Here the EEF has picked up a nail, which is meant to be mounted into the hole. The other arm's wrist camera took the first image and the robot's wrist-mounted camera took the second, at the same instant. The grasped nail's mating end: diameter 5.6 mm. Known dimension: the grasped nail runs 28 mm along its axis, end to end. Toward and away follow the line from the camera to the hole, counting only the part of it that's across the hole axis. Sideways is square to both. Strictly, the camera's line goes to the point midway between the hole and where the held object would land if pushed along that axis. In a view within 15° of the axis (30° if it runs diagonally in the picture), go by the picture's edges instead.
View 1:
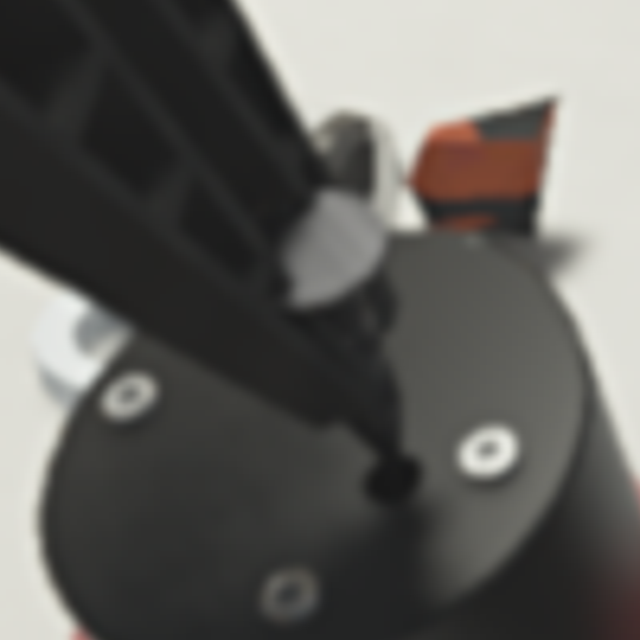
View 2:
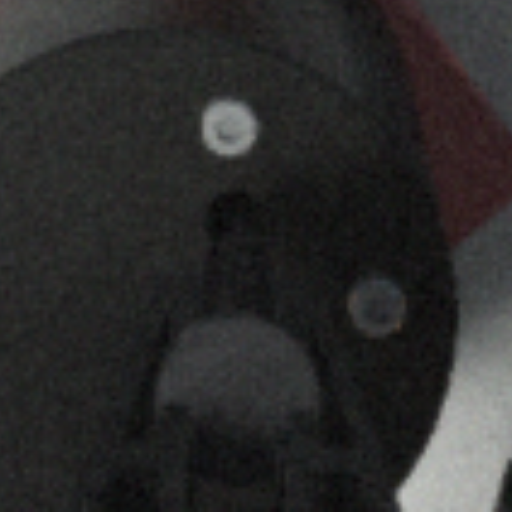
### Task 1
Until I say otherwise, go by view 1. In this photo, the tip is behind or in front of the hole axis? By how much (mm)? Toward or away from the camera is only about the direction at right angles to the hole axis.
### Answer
0.4 mm in front
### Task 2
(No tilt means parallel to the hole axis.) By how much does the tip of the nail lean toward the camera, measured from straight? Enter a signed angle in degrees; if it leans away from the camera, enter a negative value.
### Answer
-2°
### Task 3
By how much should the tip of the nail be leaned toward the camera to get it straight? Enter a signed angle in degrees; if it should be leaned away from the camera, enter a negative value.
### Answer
2°
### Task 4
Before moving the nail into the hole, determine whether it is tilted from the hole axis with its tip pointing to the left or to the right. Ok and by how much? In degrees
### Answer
4 deg left
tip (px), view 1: [396, 470]
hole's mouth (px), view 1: [393, 478]
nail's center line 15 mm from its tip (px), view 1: [353, 358]
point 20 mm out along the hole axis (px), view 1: [318, 329]
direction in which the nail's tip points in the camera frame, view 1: [0.20, 0.64, 0.75]
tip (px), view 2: [237, 220]
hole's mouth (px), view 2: [236, 221]
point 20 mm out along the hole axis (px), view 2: [236, 358]
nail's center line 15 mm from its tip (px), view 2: [237, 307]
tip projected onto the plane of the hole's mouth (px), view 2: [237, 213]
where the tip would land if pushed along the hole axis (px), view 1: [400, 478]
